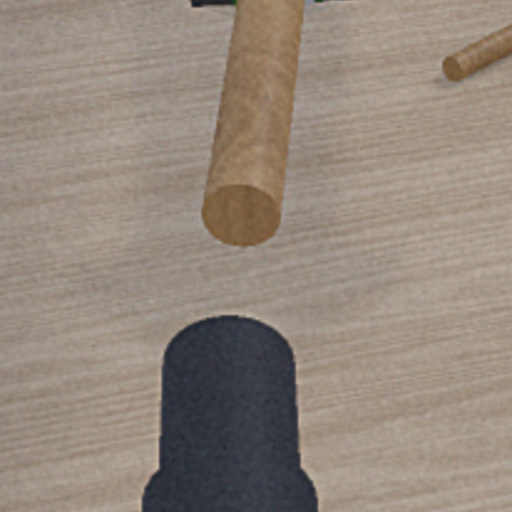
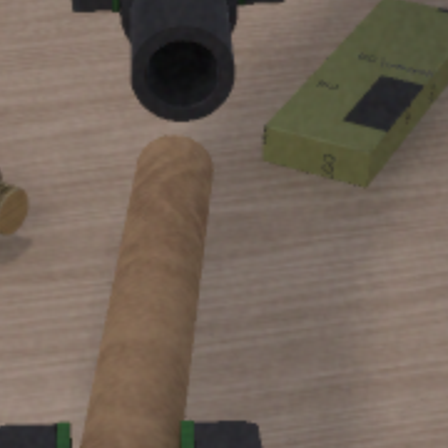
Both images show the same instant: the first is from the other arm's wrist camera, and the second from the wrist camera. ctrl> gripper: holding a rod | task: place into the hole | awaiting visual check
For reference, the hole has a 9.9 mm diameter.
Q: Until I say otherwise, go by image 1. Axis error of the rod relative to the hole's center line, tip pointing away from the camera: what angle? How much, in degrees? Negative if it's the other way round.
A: 1

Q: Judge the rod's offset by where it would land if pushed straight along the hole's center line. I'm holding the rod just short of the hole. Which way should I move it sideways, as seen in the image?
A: Left.

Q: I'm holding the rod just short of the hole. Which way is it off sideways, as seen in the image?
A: Right.

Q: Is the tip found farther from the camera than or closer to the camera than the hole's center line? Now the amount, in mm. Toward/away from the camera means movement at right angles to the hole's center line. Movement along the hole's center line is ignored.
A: 0 mm

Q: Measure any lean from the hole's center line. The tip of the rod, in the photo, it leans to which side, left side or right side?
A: left

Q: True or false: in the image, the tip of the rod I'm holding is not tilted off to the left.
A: False
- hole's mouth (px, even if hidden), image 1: (228, 365)
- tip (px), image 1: (241, 216)
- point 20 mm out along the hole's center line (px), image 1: (227, 251)
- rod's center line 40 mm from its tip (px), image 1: (266, 37)
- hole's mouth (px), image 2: (182, 74)
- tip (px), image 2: (174, 169)
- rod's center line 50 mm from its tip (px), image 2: (135, 417)
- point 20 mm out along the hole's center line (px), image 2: (186, 145)
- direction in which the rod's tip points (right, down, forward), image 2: [0.12, -0.58, 0.81]
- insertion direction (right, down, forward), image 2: [0.02, -0.59, 0.81]
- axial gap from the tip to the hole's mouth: 26 mm
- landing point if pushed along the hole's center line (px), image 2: (170, 73)
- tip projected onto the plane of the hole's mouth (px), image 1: (243, 363)

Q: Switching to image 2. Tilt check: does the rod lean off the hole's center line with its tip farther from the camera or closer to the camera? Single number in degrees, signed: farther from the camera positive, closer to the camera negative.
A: 1
